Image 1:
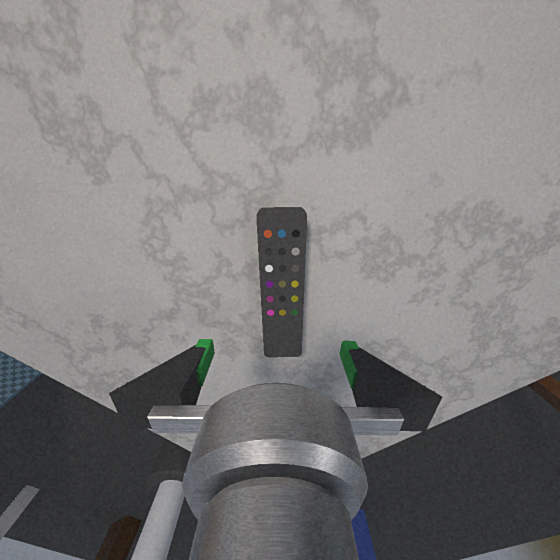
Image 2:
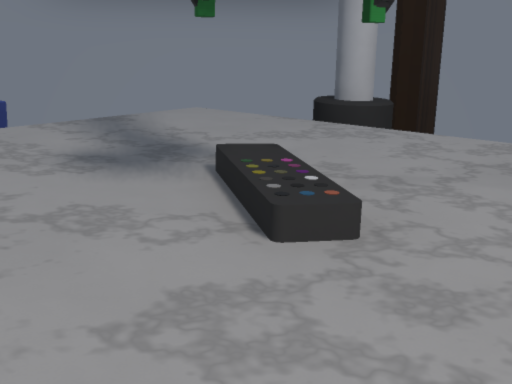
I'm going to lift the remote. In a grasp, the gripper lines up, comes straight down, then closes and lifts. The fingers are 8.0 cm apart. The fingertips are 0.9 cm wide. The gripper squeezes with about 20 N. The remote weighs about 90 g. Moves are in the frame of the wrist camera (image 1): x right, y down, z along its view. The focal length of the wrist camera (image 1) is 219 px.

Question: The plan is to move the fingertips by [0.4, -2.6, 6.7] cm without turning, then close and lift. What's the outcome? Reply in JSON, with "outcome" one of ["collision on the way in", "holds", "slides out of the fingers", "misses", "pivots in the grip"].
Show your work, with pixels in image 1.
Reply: Open fingertips: [239, 297] and [324, 298]
Their height above the table: 2.3 cm
Way in: clear.
Between the pads: nothing. They close 0.6 cm short of it.
Answer: {"outcome": "misses"}

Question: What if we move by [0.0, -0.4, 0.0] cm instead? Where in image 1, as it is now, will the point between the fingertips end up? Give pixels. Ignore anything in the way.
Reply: [277, 340]

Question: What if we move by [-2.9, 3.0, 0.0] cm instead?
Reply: [232, 393]

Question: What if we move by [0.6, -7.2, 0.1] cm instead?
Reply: [287, 233]

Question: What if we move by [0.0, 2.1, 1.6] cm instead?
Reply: [277, 369]
